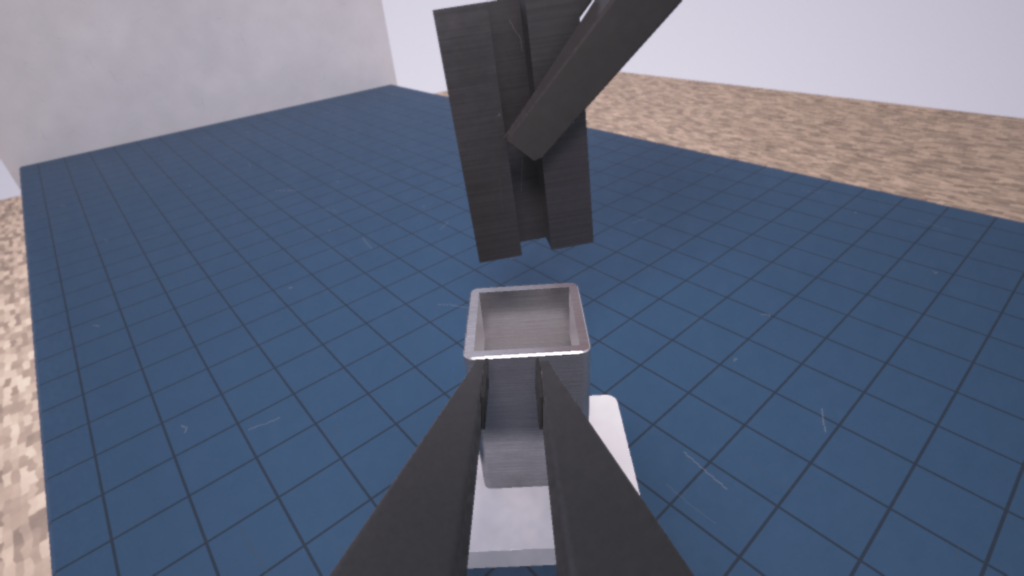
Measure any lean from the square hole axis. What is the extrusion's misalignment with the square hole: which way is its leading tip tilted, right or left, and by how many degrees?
Right, 4 degrees
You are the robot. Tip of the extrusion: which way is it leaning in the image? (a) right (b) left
a
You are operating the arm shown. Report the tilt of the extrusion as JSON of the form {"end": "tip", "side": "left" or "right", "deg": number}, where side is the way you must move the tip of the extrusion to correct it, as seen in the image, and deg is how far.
{"end": "tip", "side": "left", "deg": 4}
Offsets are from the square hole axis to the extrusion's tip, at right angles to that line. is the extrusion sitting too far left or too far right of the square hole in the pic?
too far right
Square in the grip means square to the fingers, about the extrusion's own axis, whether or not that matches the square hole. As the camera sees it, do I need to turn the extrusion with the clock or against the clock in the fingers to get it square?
against
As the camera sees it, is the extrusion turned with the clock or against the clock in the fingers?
with
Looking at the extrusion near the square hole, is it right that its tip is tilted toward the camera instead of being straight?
Yes
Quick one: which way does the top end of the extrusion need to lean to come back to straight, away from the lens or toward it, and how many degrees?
Toward the lens, 4°
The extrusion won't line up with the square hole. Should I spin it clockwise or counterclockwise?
Spin it 7° clockwise.
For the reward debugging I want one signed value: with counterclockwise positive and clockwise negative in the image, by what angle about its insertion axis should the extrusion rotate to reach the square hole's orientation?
-7°
